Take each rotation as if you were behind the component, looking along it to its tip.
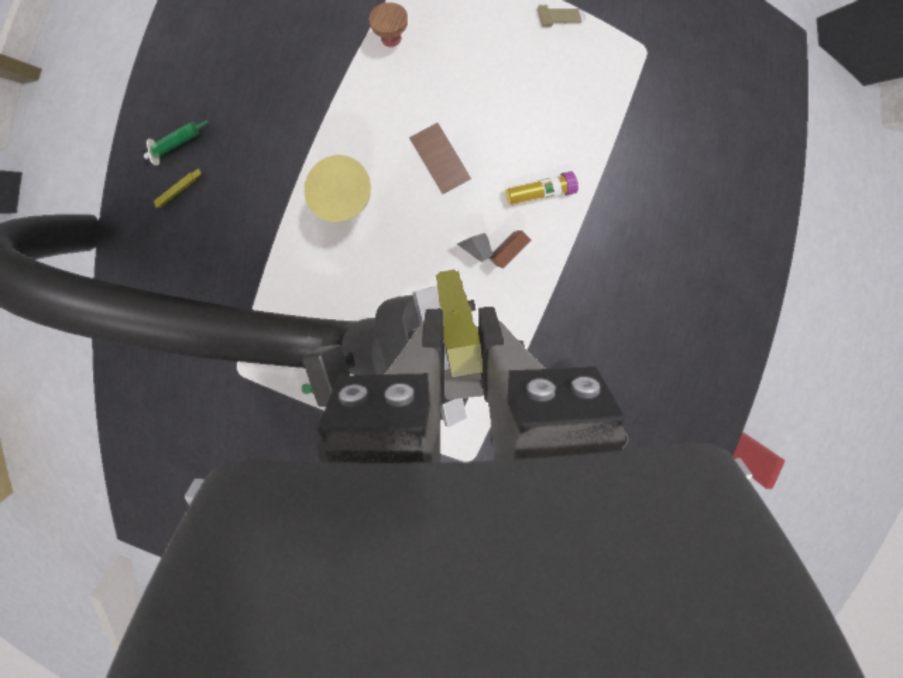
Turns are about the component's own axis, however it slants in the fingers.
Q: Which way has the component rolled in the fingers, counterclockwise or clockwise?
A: Counterclockwise
